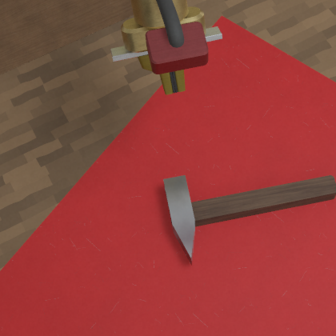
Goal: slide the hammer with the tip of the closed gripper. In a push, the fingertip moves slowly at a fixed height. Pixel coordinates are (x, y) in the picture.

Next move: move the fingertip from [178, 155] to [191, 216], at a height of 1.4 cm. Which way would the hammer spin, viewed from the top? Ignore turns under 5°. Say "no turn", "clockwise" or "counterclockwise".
no turn
